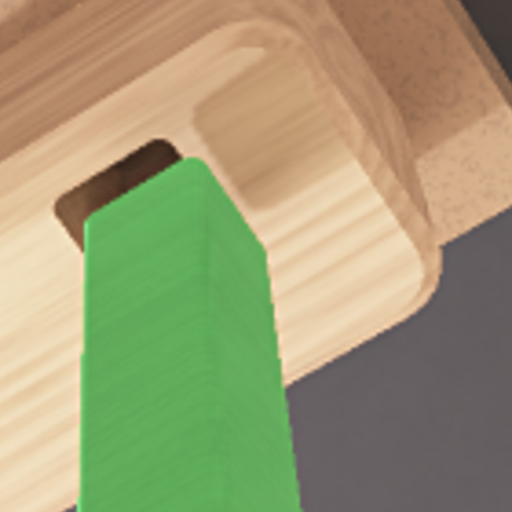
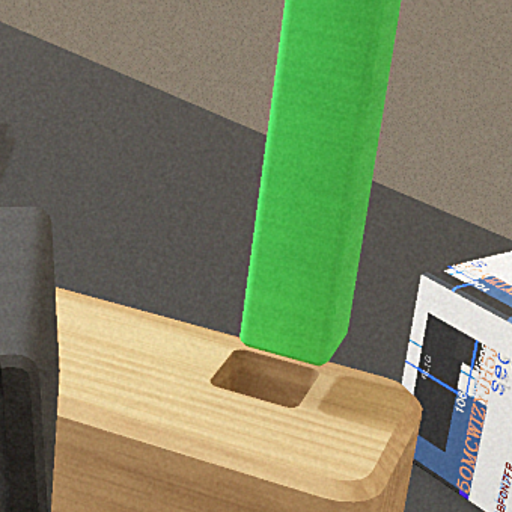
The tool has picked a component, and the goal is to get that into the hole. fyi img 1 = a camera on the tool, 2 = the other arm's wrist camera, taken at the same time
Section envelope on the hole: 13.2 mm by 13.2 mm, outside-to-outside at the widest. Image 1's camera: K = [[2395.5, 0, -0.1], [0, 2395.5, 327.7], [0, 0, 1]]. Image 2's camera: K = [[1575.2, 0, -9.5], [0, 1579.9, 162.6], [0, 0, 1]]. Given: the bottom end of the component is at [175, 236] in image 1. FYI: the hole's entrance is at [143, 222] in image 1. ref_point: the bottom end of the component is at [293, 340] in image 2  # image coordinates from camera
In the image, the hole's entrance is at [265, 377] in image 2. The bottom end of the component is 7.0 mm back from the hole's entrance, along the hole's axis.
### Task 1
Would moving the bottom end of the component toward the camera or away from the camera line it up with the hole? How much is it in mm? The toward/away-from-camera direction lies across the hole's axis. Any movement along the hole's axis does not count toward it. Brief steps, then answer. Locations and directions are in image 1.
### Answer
Image 1: tip at [175, 236], hole at [143, 222]
Image 2: tip at [293, 340], hole at [265, 377]
Let g be the gap along the axis, d the offset away from image 1's camera, and s the offset to the right in image 1
s ≈ 2.9 mm
In image 1 it looks 1.4 mm out along the axis: 0.41 g + 0.91 d - 0.01 s = 1.4
In image 2 it looks 5.8 mm out along the axis: 0.88 g - 0.33 d - 0.33 s = 5.8
Solving: g = 7.1 mm, d = -1.6 mm
Final answer: 1.6 mm away
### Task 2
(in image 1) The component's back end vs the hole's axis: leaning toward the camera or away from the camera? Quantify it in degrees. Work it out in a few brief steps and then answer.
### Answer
If it were straight, the component would be seen about 25° from end-on
It's seen about 25° from end-on
Its back end leans 25 - 25 = 0°
Final answer: 0°
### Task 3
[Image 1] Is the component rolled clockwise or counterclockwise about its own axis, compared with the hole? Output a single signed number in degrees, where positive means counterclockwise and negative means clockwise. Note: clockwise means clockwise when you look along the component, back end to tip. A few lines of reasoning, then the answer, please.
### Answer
Across its tip, its midline runs from [124, 266] to [226, 206]
Matched to the hole, that would run from [124, 266] to [226, 206]
So it's rolled about 0°
Final answer: 0
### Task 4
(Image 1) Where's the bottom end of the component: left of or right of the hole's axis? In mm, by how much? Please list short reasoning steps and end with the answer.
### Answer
Tip at [175, 236], hole at [143, 222]
Gap along the axis ≈ 7.0 mm
Pushed straight in, it lands at [173, 205]
Its miss has a component of 30.6 px right
Scale that way ≈ 10.72 px/mm
Offset = 30.6 / 10.72 = 2.9 mm
Final answer: 2.9 mm right
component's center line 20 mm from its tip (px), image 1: [181, 337]
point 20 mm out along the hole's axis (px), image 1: [146, 318]
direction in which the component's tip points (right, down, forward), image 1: [0.04, -0.45, 0.89]
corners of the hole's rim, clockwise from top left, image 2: [236, 347], [322, 370], [296, 410], [206, 384]
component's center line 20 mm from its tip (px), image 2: [312, 210]
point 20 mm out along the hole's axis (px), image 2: [283, 250]
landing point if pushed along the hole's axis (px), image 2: [286, 383]
